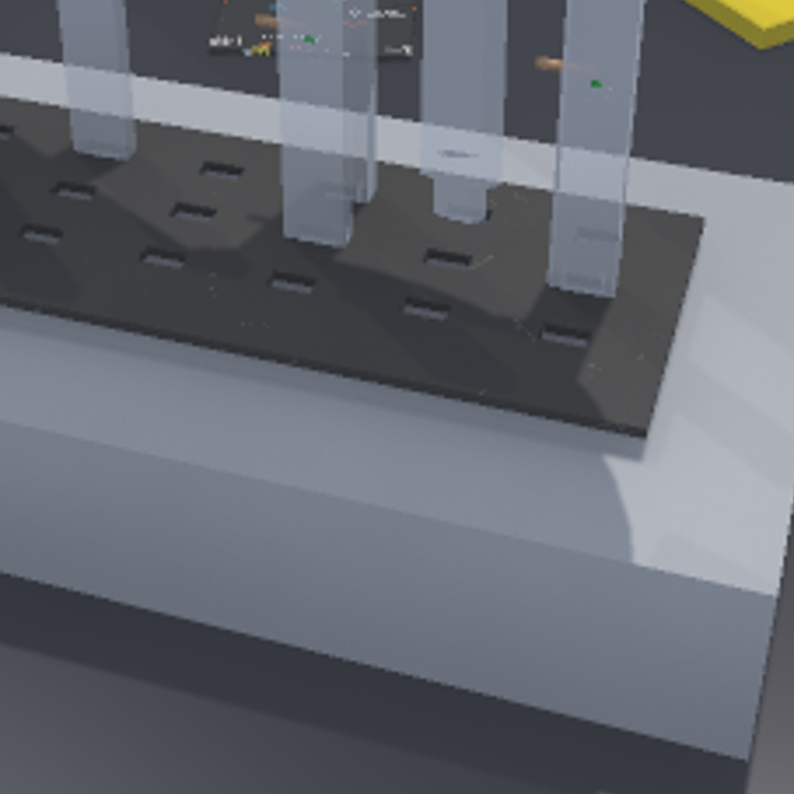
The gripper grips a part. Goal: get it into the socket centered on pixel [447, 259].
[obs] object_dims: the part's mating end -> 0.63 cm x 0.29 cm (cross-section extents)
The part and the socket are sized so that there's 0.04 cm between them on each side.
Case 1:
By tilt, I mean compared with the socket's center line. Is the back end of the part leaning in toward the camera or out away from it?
away
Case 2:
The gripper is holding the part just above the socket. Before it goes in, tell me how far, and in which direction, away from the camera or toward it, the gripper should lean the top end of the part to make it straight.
19 degrees, toward the camera
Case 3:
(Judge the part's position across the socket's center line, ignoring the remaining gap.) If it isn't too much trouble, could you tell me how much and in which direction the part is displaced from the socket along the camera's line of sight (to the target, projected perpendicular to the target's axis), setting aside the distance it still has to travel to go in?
46.1 mm toward the camera
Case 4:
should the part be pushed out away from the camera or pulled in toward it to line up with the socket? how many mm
pushed out away from the camera, 46.1 mm
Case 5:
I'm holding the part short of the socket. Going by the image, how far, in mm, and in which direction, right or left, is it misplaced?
1.5 mm, right
